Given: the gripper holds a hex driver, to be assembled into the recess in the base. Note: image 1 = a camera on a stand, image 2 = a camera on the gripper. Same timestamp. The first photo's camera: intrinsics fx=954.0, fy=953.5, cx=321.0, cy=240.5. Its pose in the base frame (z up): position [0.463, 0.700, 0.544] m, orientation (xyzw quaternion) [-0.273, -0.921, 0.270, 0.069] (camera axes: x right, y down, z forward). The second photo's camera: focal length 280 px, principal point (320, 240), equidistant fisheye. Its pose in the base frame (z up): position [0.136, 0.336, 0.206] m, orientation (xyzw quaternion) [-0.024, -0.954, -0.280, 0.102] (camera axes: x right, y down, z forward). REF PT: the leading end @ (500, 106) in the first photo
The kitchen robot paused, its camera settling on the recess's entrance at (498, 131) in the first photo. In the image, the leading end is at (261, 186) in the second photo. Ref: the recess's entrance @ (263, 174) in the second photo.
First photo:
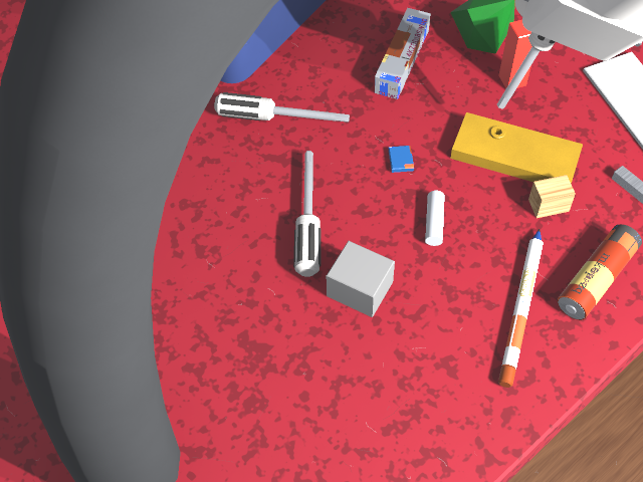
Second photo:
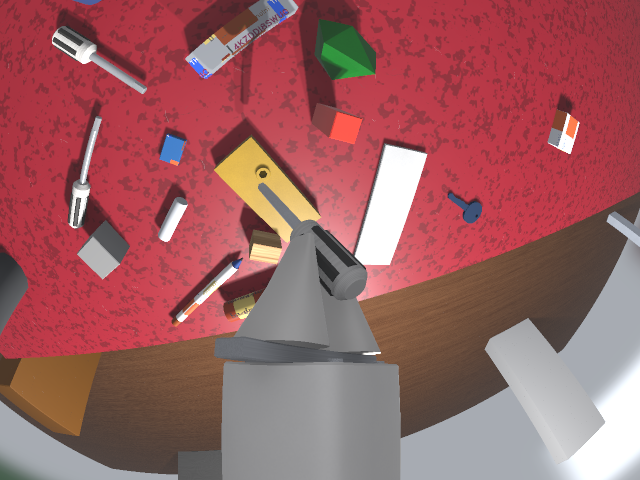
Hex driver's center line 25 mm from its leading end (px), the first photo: (516, 79)
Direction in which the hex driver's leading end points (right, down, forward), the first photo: [-0.29, 0.60, 0.74]
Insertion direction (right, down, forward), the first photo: [0.02, 0.54, 0.84]
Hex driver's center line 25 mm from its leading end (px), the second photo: (277, 203)
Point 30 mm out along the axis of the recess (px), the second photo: (264, 189)
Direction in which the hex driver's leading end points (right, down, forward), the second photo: [-0.51, -0.53, 0.67]
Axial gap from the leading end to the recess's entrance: 27 mm
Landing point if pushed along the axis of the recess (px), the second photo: (260, 172)
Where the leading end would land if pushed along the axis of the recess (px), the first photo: (495, 131)
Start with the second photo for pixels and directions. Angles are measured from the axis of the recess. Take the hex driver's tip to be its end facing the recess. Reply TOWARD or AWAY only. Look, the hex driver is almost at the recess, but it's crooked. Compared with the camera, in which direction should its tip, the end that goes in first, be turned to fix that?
AWAY
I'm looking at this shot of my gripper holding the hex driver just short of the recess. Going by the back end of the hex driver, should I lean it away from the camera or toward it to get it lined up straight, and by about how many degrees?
Toward the camera, 4.7°
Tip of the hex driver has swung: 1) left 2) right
1
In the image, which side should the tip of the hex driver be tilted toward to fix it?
Right
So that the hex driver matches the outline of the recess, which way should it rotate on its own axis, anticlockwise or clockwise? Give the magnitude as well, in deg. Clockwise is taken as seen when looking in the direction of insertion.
Can't tell exactly from this view: probably between 26.0° clockwise and 5.0° anticlockwise. A closer look or another angle would help.
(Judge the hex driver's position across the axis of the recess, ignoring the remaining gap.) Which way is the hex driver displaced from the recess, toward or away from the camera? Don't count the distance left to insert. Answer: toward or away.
toward
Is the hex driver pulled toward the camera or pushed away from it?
pulled
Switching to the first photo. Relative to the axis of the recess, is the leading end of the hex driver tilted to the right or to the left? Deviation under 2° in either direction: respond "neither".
Left
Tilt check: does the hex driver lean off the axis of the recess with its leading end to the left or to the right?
Left
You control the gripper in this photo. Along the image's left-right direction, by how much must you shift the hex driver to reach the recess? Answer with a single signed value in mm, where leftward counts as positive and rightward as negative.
-2 mm
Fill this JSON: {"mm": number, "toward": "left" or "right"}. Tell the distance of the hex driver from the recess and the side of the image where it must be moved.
{"mm": 2, "toward": "right"}
